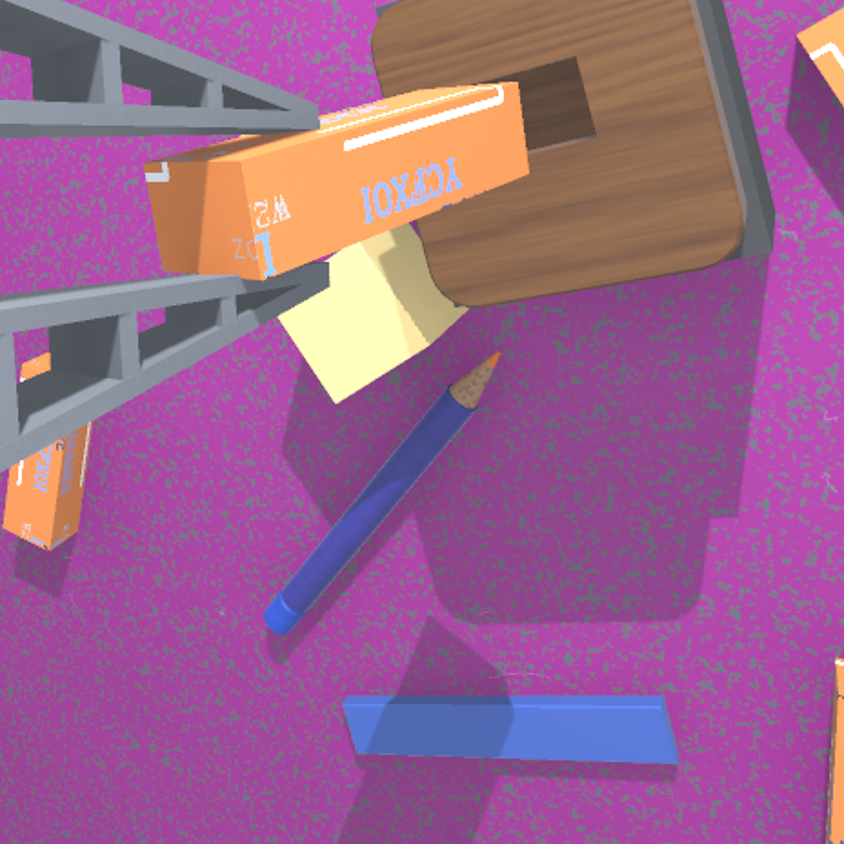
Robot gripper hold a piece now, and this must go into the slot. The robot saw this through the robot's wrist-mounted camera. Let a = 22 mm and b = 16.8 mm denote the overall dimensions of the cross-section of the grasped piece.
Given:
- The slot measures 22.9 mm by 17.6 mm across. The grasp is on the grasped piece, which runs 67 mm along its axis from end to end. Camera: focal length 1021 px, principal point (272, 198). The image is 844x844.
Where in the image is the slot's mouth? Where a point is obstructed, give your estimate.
(532, 110)
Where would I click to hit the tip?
(472, 130)
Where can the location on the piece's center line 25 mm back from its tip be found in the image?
(388, 157)
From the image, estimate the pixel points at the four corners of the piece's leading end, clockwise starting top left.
(419, 89), (518, 81), (529, 173), (431, 174)
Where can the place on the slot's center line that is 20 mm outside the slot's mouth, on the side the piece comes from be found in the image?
(509, 119)
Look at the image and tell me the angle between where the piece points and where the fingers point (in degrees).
11
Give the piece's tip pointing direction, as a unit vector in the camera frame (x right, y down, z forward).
[0.71, -0.23, 0.67]
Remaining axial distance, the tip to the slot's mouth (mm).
Hard to tell from nearly end-on: about 14 to 37 mm. A look from the side would settle it.
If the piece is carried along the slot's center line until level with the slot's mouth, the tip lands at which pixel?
(513, 115)
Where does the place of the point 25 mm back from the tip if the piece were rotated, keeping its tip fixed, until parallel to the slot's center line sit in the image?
(431, 145)
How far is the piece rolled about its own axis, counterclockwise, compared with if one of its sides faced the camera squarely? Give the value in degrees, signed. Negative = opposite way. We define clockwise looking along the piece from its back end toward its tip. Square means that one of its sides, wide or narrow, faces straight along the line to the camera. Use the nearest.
-13
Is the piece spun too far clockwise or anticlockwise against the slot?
clockwise
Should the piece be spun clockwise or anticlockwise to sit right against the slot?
anticlockwise
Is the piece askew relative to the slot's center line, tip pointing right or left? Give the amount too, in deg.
19° right
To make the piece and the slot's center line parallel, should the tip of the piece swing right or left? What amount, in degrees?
19° left
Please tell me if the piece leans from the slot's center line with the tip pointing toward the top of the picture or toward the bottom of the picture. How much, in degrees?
6° up
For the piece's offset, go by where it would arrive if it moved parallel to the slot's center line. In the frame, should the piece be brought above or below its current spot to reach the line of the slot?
Above
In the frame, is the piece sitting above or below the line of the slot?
Below
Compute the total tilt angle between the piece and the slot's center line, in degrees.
20
